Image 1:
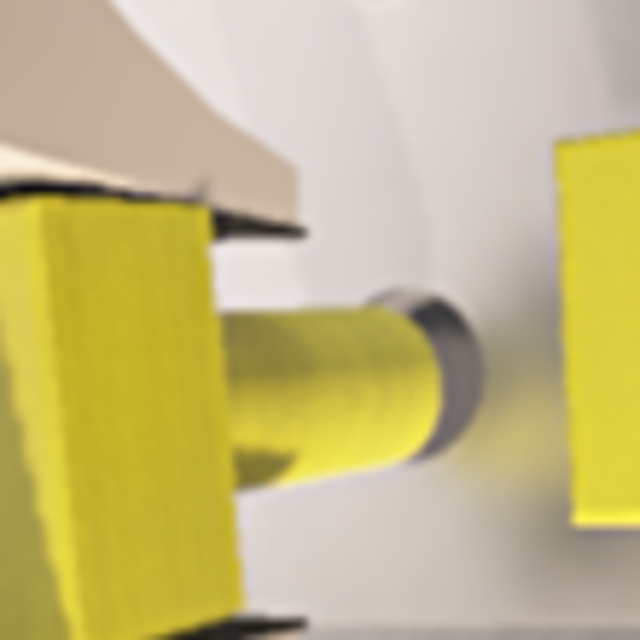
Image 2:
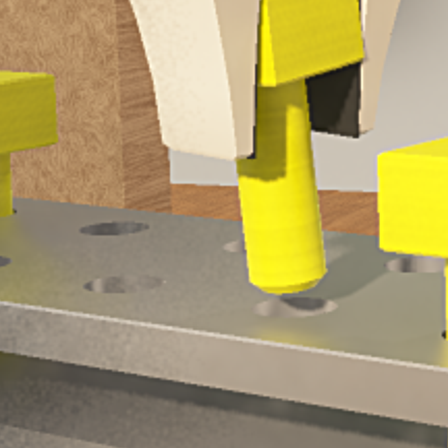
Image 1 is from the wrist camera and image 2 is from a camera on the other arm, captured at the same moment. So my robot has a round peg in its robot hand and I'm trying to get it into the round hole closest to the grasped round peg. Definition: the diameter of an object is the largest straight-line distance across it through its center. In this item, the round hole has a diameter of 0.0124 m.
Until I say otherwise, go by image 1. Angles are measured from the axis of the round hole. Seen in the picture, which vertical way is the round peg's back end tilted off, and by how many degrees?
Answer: Down, 4.8°
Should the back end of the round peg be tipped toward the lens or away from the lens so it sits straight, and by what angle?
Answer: Toward the lens, 1.6°
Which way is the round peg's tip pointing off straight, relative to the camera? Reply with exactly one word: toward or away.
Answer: toward
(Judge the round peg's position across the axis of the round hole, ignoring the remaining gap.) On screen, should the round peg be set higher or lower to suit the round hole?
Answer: higher
